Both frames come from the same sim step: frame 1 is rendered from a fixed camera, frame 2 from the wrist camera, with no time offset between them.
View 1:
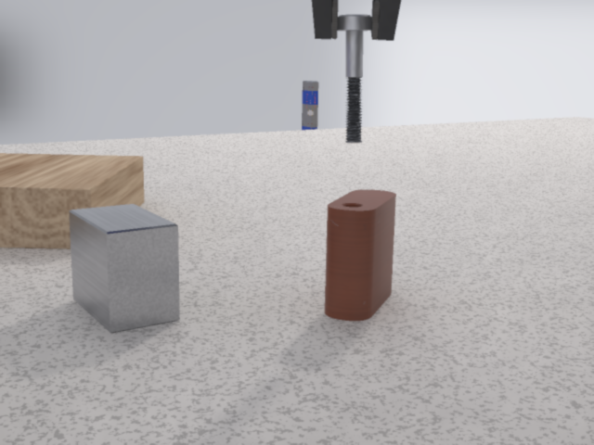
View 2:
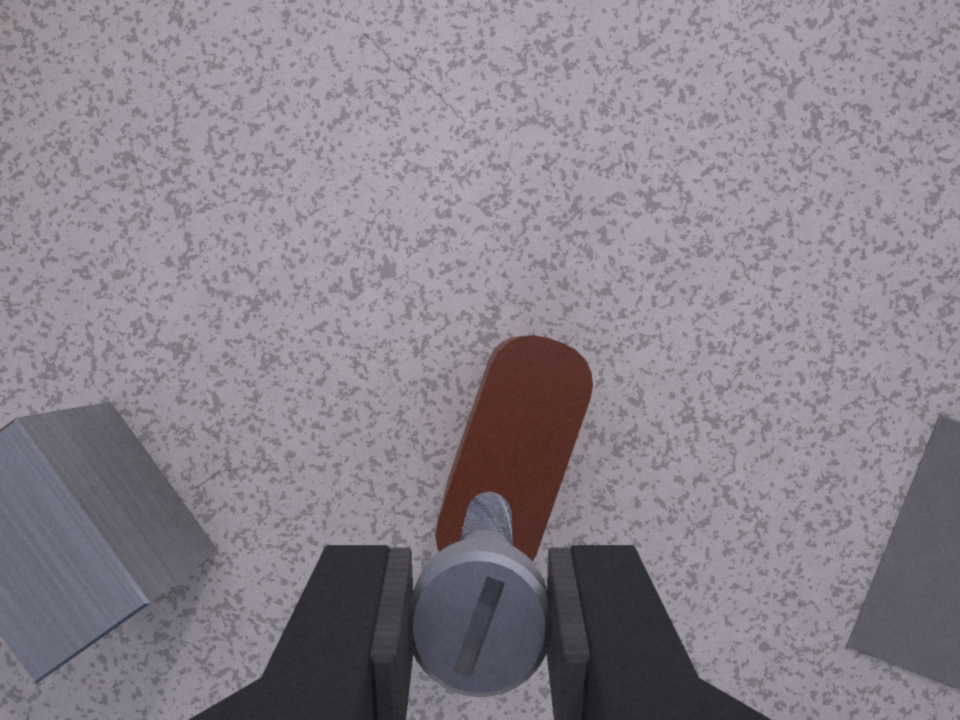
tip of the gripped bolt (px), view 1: (353, 142)
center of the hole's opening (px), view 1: (352, 205)
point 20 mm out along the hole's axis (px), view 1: (353, 160)
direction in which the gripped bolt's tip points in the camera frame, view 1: [0.01, 0.98, 0.20]
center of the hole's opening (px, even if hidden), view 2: (487, 527)
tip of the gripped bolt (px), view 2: (489, 513)
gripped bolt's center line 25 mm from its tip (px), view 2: (485, 549)
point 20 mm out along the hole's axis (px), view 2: (488, 553)
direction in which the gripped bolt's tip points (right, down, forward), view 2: [0.03, 0.00, 1.00]
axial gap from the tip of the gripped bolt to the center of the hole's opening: 2.7 cm
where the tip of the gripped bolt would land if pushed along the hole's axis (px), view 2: (487, 484)
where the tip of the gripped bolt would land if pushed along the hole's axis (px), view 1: (351, 201)

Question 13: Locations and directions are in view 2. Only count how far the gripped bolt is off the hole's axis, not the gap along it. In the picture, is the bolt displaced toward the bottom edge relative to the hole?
No

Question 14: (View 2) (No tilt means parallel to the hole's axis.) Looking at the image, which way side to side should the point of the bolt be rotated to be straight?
Left

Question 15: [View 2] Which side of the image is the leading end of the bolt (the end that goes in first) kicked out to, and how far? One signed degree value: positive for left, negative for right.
-2°

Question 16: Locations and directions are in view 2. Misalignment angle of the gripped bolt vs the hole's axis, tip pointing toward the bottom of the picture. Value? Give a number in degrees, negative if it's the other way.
1

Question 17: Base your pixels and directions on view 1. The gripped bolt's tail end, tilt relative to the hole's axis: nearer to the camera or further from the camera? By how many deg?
further, 1°

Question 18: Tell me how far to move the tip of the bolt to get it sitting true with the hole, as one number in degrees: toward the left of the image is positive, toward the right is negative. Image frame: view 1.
2°

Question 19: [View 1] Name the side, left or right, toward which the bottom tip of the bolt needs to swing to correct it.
left

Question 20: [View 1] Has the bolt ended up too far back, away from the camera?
Yes

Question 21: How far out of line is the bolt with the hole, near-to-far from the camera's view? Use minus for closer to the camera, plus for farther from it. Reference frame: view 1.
+9 mm
